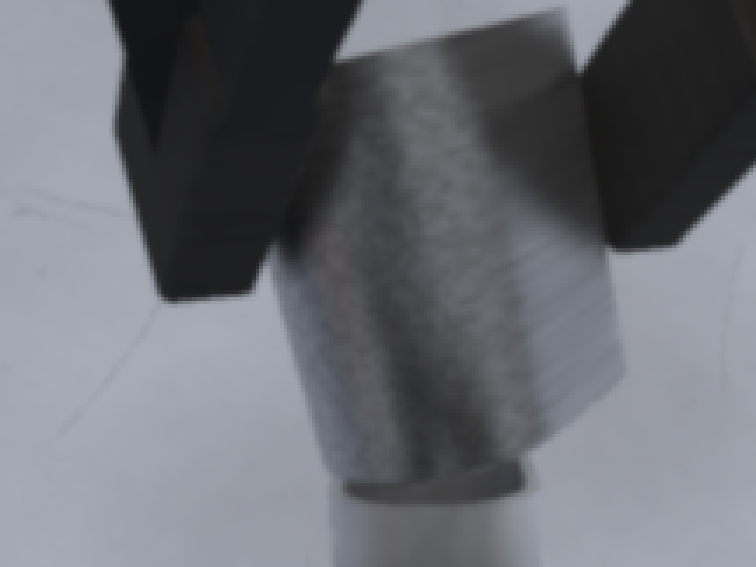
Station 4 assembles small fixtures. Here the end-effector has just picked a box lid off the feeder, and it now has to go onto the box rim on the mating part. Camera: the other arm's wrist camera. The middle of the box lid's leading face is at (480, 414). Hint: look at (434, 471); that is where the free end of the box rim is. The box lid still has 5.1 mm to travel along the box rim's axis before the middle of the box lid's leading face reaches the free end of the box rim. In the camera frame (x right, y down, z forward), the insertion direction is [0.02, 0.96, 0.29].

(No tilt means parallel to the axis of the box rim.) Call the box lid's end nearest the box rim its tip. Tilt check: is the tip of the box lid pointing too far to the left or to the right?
right
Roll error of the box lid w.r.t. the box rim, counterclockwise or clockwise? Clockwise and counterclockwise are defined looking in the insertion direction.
clockwise
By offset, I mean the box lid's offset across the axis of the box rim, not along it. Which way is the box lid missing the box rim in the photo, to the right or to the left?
It's missing it to the right.
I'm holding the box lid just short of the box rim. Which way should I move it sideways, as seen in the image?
Left.
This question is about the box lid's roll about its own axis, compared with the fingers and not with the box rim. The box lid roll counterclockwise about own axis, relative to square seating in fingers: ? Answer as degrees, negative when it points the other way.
+32
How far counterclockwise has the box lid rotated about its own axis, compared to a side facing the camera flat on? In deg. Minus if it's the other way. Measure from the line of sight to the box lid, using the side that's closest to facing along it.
-34
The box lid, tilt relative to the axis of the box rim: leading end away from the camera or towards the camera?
away
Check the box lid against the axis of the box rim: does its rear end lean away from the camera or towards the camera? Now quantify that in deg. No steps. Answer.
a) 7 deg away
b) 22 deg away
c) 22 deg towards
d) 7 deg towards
d
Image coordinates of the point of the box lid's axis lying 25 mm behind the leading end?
(413, 107)
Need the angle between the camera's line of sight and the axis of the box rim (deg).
77 deg
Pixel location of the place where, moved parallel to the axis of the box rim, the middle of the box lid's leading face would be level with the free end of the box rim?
(481, 472)
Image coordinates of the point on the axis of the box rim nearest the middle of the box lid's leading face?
(432, 413)
